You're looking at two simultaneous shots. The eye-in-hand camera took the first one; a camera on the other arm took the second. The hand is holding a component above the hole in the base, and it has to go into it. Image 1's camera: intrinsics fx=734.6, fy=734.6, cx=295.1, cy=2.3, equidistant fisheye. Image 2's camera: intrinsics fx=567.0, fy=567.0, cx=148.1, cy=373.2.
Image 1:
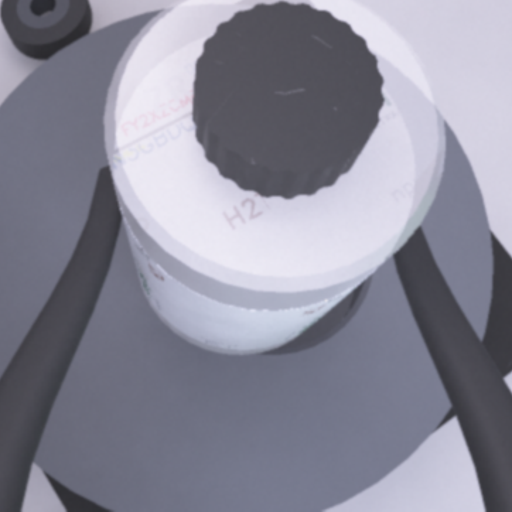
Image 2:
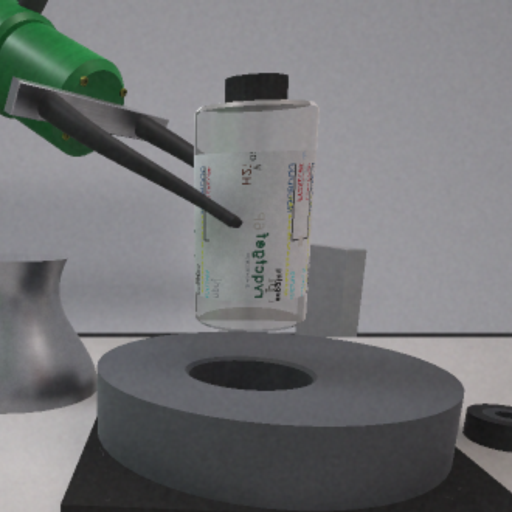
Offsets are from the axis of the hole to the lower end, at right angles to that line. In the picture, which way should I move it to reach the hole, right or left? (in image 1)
right

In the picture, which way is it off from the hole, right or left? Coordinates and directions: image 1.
left

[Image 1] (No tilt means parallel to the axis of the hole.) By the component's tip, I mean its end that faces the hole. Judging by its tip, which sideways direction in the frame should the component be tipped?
Right

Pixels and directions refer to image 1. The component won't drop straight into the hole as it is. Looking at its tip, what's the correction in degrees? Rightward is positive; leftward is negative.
+5°

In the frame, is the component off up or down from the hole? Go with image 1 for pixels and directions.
down

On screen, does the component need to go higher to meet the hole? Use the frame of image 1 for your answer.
Yes

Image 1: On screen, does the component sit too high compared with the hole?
No
